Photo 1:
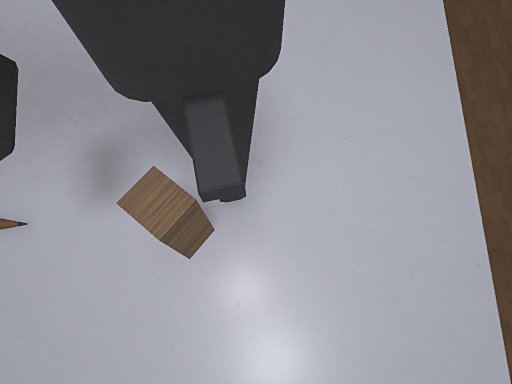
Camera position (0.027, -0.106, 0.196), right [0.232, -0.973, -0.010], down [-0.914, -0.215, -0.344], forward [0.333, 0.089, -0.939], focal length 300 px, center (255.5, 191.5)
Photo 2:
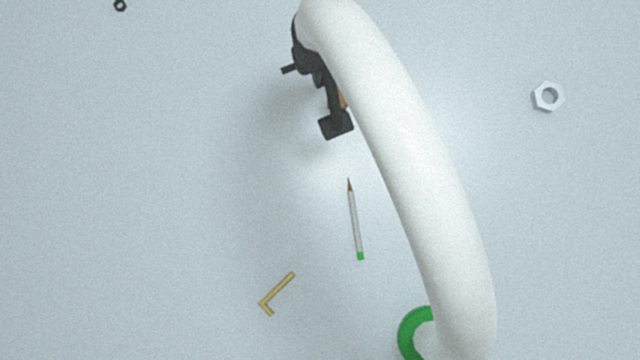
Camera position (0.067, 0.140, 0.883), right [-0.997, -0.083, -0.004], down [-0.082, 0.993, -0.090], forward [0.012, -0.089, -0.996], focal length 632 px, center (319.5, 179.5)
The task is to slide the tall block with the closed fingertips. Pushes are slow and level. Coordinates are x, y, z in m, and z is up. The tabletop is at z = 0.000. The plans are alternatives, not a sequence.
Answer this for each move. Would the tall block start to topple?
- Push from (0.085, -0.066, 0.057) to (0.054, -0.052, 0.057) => Yes.
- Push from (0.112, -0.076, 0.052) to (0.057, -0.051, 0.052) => Yes.
